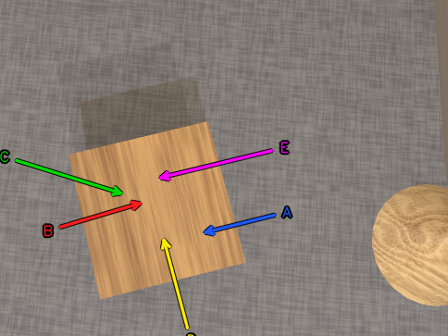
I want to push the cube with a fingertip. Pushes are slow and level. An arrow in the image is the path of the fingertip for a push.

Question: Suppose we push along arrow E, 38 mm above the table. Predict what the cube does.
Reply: It slides, and turns counterclockwise by about 20° (seen from above).
